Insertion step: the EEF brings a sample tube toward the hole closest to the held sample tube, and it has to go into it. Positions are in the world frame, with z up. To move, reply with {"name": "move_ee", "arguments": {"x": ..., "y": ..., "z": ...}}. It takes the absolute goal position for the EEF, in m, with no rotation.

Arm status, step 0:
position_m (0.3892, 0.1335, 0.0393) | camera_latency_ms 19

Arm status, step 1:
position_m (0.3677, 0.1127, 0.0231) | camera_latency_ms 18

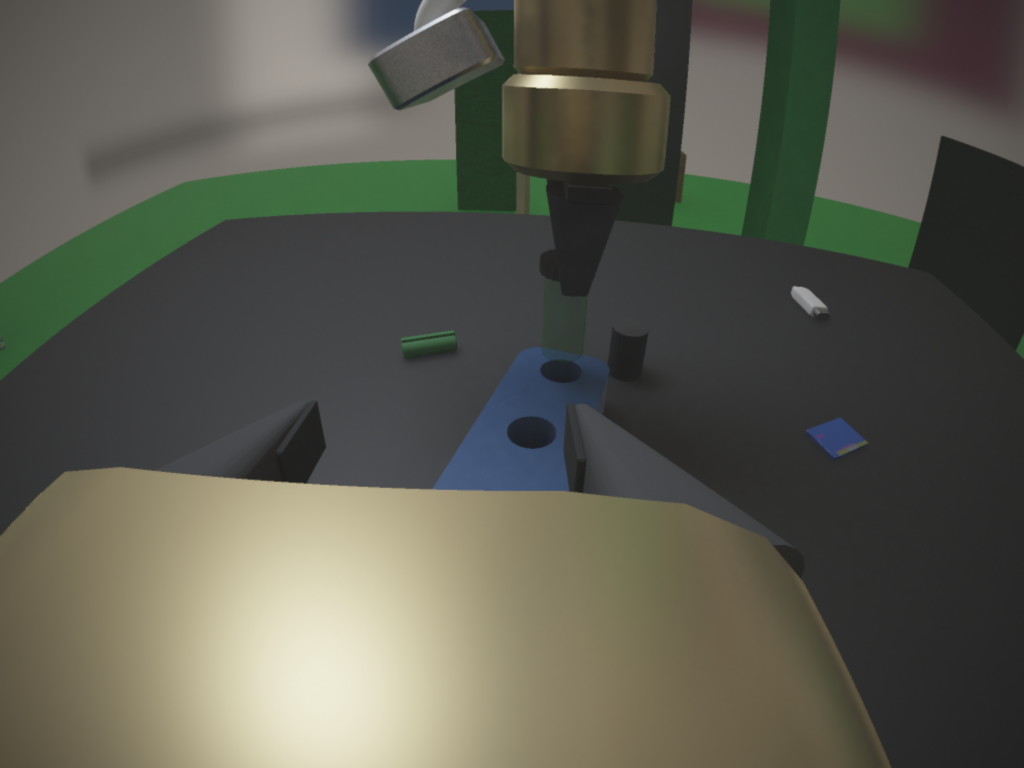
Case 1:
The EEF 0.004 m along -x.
{"name": "move_ee", "arguments": {"x": 0.3637, "y": 0.1127, "z": 0.0231}}

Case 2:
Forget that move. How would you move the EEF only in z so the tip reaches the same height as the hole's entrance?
{"name": "move_ee", "arguments": {"x": 0.3677, "y": 0.1127, "z": 0.0130}}
